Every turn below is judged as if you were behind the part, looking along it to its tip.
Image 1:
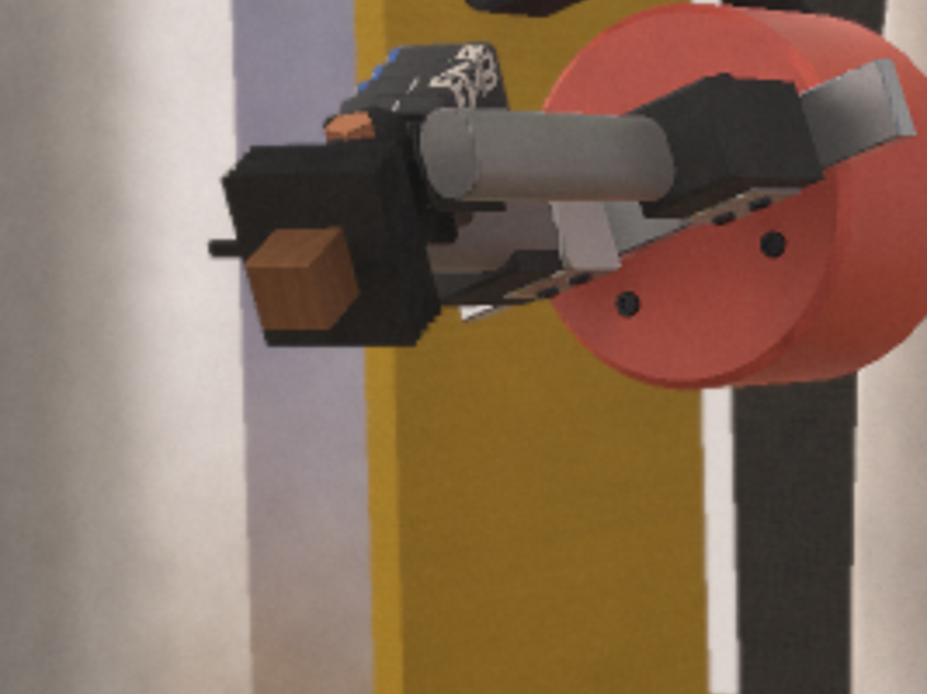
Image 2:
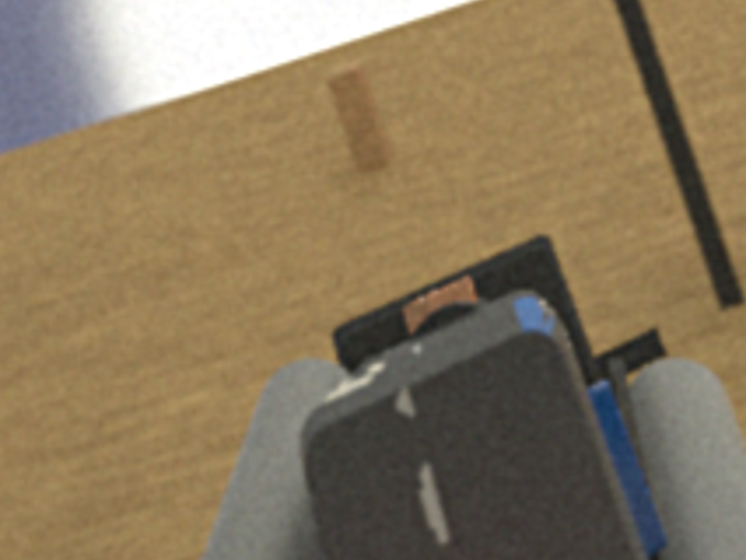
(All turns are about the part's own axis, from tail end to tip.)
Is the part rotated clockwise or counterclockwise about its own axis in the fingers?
Counterclockwise
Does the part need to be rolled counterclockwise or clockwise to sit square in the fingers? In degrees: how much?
Clockwise, 21 degrees
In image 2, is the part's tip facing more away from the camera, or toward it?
Away
